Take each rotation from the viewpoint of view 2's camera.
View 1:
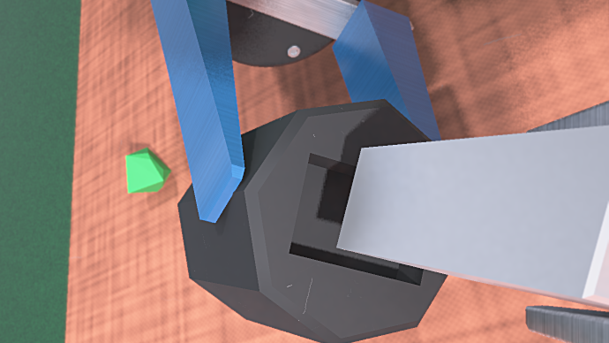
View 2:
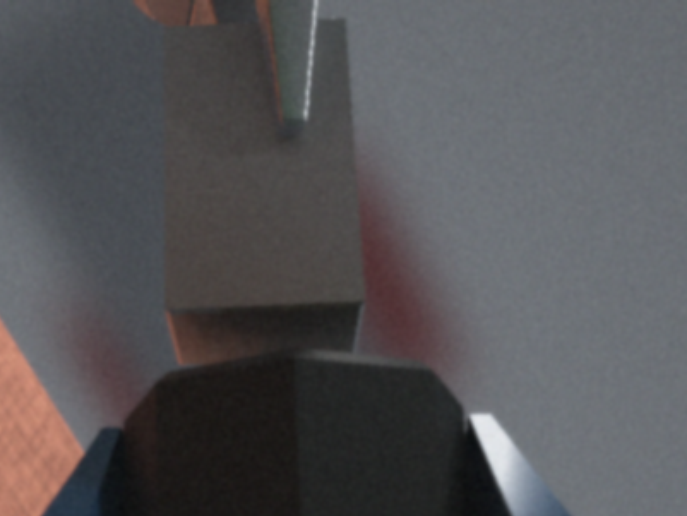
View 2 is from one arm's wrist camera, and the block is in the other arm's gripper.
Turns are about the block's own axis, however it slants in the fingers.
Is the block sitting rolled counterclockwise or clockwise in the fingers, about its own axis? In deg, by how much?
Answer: 14° counterclockwise
